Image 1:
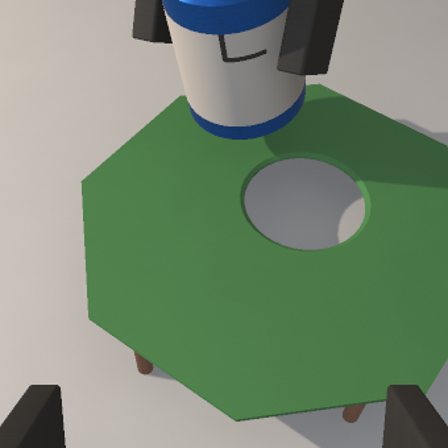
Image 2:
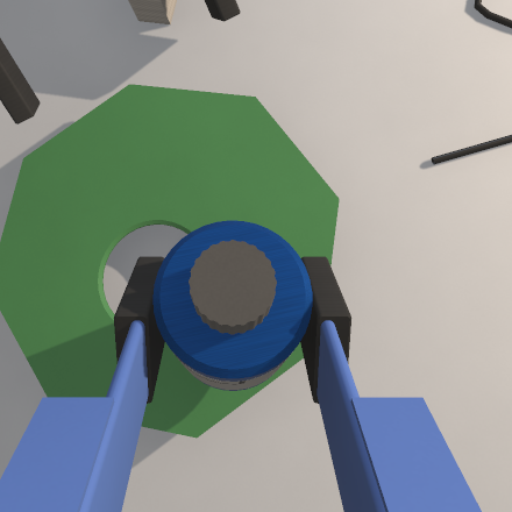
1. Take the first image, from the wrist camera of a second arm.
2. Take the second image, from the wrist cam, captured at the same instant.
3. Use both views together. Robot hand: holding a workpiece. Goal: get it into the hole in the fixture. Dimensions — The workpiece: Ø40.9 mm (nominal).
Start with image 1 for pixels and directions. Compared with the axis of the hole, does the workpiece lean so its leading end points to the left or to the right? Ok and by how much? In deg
right, 9°
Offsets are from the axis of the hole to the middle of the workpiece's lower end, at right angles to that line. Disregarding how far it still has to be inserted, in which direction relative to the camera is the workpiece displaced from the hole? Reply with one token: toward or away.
away
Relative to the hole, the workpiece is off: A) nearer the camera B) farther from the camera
B
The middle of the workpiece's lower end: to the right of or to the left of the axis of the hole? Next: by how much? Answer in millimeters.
left, 24.4 mm
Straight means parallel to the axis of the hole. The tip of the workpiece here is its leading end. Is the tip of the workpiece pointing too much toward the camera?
No
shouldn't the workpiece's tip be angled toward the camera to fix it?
yes
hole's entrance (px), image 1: (305, 199)
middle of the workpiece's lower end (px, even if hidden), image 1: (247, 99)
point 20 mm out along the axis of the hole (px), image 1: (313, 156)
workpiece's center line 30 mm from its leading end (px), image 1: (236, 25)
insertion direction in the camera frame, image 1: [-0.02, 0.51, 0.86]
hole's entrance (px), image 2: (153, 276)
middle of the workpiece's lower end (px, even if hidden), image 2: (232, 328)
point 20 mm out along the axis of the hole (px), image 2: (138, 269)
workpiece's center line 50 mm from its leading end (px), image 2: (232, 297)
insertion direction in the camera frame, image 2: [0.12, 0.26, 0.96]
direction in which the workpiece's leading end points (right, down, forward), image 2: [0.00, 0.39, 0.92]
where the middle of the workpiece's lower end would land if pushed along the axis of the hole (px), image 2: (237, 329)
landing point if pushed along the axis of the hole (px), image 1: (245, 130)
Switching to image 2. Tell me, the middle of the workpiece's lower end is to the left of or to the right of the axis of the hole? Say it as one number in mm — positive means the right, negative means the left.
32.7
